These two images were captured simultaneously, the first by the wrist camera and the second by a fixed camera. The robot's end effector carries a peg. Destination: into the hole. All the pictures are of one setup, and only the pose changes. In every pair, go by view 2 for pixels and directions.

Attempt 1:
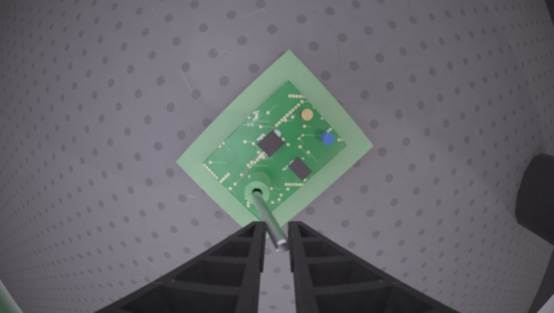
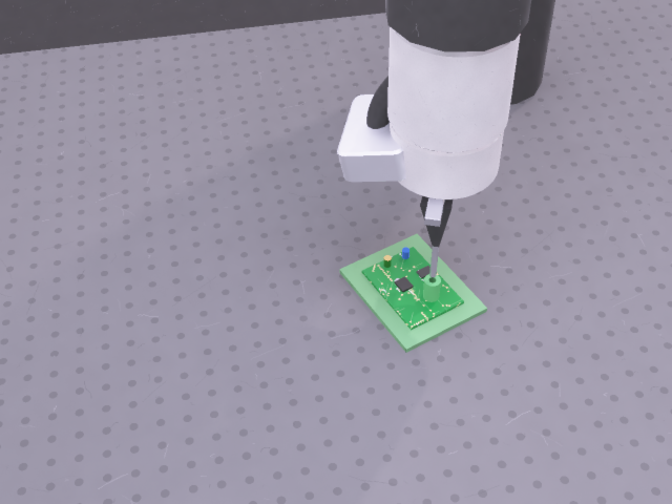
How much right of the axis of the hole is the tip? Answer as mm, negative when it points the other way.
-0.1
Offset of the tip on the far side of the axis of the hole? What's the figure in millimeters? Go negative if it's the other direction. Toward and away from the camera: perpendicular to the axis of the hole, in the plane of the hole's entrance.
0.0
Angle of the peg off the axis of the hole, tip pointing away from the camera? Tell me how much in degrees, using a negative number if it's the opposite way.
-15.1
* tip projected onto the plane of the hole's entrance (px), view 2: x=432, y=280

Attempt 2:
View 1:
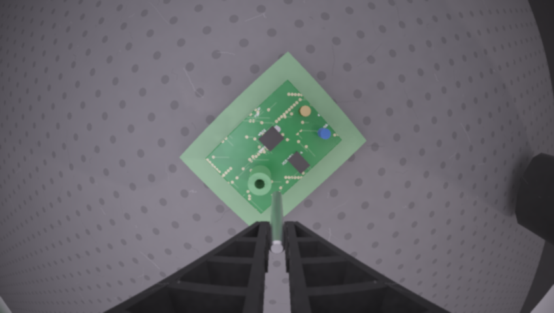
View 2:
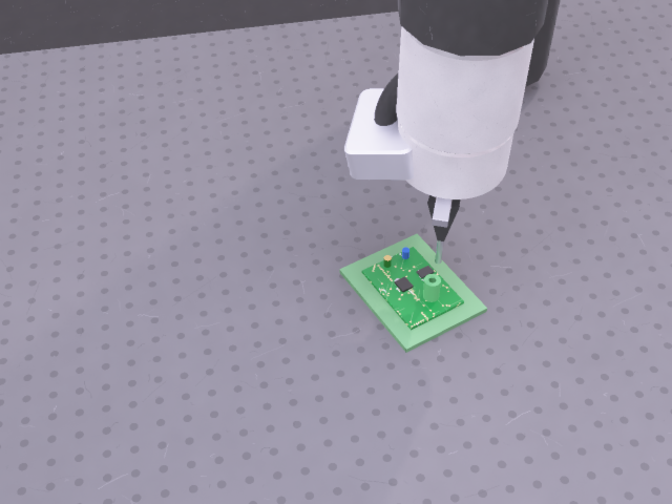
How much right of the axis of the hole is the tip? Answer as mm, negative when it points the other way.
+2.5
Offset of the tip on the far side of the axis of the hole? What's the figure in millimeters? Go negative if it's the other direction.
+7.6
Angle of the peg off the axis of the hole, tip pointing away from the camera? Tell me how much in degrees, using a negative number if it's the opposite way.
+2.5
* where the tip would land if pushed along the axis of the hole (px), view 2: x=437, y=272

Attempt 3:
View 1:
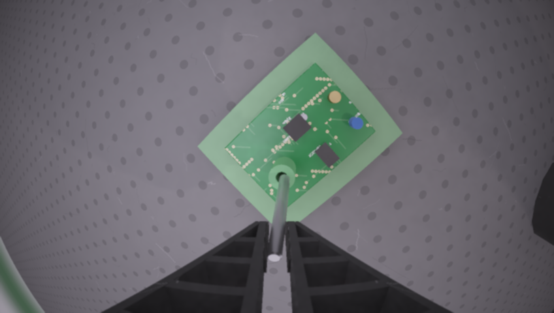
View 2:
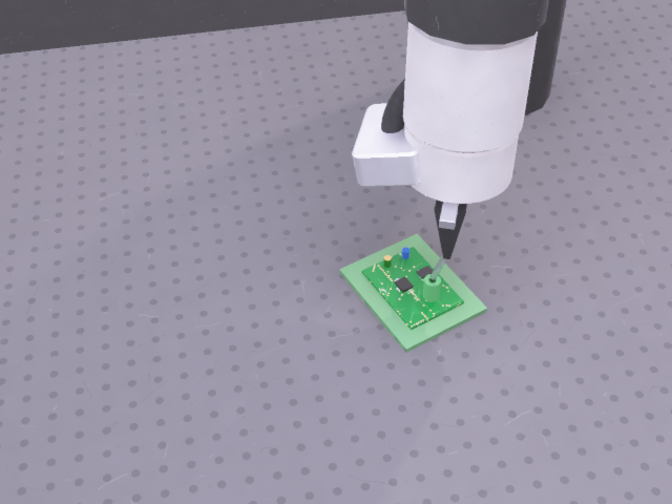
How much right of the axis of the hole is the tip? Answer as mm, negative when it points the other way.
+0.1
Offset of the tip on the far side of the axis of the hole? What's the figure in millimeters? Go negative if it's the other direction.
+1.4
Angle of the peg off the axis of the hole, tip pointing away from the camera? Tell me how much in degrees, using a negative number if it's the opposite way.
+1.5
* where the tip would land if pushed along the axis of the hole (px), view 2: x=432, y=278

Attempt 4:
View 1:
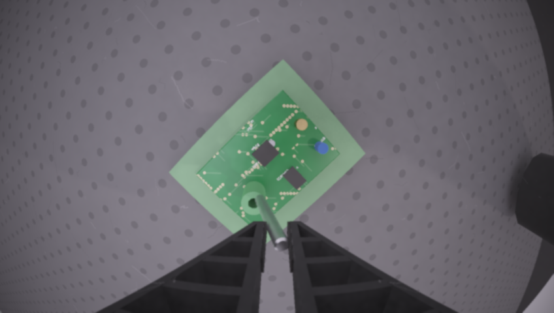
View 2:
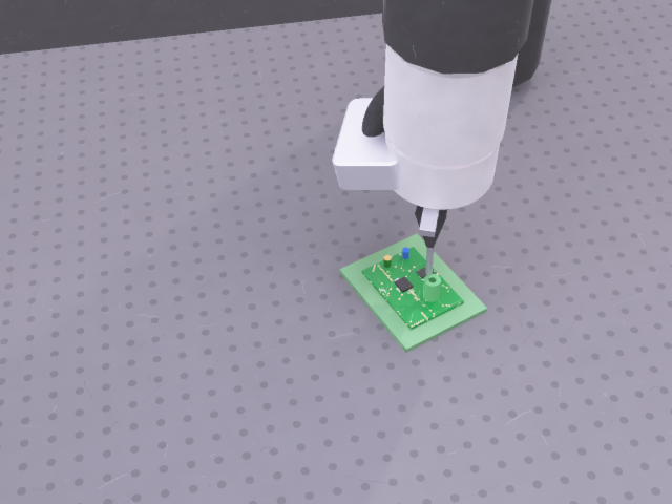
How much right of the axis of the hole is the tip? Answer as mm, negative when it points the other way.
-2.8
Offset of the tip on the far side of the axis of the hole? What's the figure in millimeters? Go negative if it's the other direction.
+3.1
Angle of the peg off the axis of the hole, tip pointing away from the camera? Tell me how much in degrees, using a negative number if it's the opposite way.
-8.4
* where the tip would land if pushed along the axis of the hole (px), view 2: x=428, y=276

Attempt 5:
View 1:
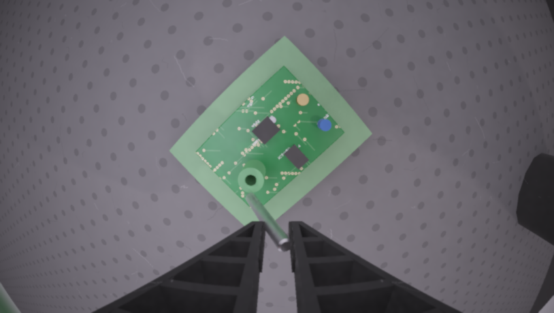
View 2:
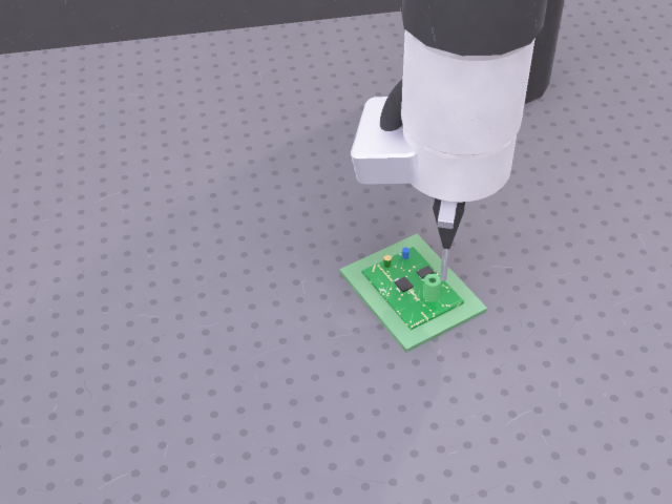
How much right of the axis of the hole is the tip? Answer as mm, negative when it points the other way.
+7.0
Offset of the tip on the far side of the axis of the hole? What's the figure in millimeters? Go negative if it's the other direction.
-0.7
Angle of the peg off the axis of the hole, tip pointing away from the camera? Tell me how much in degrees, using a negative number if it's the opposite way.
-19.6
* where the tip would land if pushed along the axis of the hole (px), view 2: x=442, y=281
